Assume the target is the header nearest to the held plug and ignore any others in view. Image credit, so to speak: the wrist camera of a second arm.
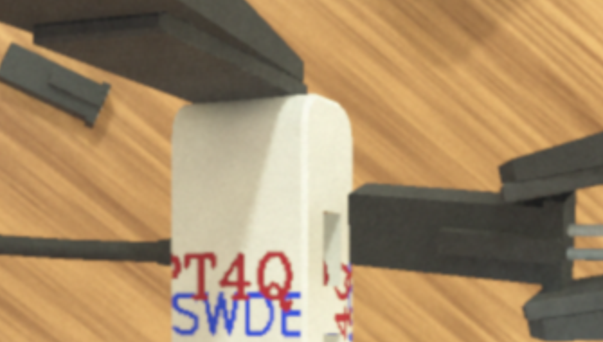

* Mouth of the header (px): (332, 249)
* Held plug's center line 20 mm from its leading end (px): (538, 239)
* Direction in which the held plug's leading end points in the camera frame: [-0.89, -0.11, 0.43]
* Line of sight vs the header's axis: 68 degrees
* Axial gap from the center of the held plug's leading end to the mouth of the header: 3.2 mm
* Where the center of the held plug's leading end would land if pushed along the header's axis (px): (328, 224)
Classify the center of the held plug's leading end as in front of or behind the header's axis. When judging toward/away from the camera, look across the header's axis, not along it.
In front
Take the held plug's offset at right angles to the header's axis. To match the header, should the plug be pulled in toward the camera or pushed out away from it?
Pushed out
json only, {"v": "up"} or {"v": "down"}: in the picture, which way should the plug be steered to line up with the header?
{"v": "down"}
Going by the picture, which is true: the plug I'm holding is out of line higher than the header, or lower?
higher
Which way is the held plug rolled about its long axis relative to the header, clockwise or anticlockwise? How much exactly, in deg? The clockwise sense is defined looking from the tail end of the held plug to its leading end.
Anticlockwise, 18 degrees
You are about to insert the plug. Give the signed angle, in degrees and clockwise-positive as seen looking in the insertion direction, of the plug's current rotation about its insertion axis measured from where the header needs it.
-18°
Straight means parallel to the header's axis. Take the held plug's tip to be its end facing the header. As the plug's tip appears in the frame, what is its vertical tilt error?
Tip tilted up
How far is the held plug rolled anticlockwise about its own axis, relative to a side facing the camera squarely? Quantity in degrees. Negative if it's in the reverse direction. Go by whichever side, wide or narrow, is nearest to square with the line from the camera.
17
